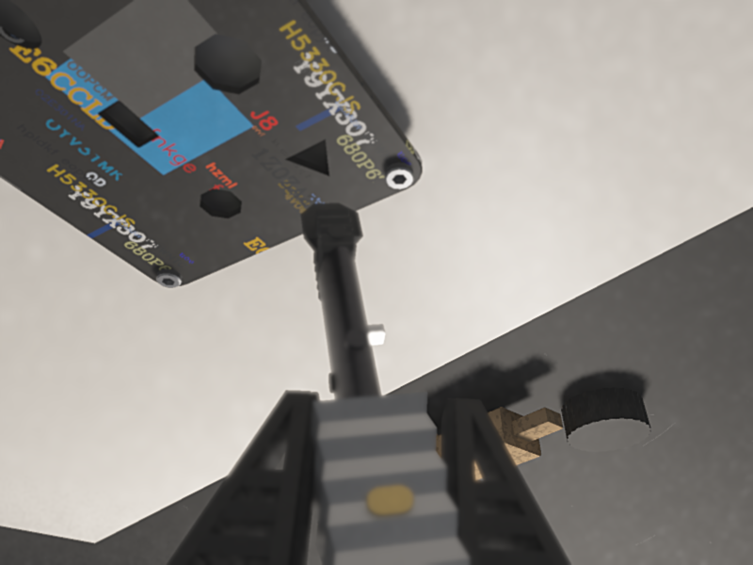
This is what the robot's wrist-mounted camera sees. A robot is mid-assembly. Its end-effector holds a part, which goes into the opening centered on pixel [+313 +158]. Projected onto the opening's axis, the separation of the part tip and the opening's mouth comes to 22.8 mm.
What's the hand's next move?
Swing the part's tail end 8° to the left and 6° further from the camera, pivoting on its tip. Roll it 38° anticlockwise, as seen from its tail end. Shift the part 0.0031 m to the left and 0.0091 m further from the camera. Then slide it straight in.
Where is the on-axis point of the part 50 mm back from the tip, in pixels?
(368, 464)
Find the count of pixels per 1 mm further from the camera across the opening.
3.5
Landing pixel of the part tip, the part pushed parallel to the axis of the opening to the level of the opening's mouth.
(330, 126)
